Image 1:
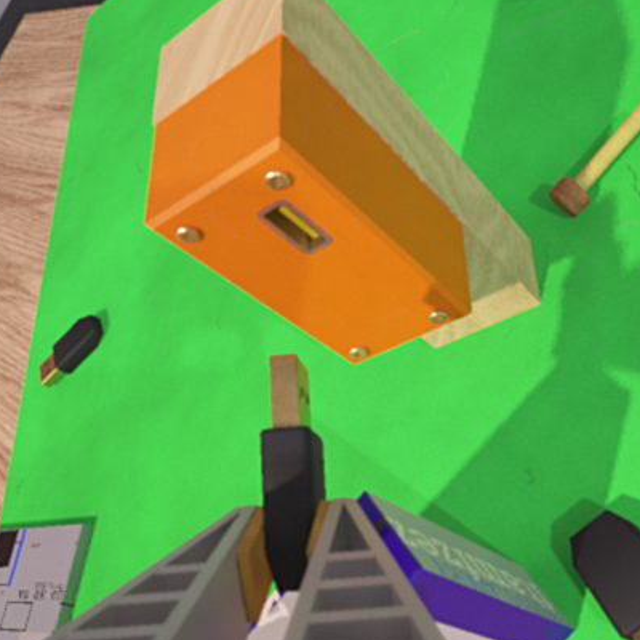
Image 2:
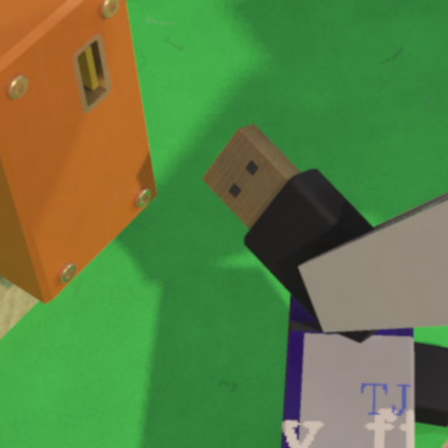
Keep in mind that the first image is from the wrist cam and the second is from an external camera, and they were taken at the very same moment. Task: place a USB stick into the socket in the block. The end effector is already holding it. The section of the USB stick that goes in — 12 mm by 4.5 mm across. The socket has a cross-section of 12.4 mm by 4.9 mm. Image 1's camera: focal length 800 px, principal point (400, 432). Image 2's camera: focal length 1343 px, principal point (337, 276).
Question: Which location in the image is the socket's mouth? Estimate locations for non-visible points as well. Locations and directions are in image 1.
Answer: (295, 228)
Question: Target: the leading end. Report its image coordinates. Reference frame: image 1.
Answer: (289, 362)
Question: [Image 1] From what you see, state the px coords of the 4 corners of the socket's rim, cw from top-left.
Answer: (262, 215), (282, 203), (328, 240), (308, 251)
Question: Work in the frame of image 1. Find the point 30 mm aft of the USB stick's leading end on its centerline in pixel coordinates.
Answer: (298, 545)
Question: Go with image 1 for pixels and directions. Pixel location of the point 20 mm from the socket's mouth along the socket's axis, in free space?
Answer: (295, 318)
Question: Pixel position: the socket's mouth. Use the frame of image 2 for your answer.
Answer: (92, 73)
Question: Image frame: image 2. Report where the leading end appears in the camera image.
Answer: (227, 151)
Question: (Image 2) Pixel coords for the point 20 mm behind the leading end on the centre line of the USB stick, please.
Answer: (312, 240)
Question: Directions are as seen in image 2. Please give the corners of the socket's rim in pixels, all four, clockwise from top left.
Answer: (76, 56), (96, 38), (106, 90), (87, 107)
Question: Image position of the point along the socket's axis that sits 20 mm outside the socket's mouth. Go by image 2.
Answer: (185, 126)
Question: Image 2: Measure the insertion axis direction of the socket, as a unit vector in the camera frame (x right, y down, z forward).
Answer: [-0.82, -0.48, 0.32]
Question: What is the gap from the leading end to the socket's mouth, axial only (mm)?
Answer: 29.0 mm
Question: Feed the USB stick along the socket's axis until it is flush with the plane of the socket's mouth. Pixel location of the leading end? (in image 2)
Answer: (89, 73)
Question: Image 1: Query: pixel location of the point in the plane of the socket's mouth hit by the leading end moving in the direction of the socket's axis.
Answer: (290, 227)
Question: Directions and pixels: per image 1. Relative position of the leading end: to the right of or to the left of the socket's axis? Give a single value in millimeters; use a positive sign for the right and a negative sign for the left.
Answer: -0.9
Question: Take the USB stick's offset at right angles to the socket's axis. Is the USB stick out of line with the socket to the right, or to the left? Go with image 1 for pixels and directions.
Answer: left
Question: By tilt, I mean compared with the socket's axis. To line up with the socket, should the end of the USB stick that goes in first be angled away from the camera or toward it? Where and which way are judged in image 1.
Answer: away
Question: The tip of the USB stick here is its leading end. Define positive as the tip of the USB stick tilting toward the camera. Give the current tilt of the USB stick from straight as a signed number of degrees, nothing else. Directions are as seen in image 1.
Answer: 18
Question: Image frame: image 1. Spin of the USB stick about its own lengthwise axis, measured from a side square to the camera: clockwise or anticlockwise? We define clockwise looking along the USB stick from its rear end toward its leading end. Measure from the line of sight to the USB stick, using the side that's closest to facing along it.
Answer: anticlockwise
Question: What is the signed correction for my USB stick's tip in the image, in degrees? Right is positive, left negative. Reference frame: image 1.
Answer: 3°
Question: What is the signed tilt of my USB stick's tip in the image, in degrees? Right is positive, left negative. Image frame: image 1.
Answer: -3°
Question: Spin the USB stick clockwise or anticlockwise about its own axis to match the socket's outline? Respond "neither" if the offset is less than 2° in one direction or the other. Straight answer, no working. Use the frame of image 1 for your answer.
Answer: anticlockwise
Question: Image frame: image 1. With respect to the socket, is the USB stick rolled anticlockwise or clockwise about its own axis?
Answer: clockwise
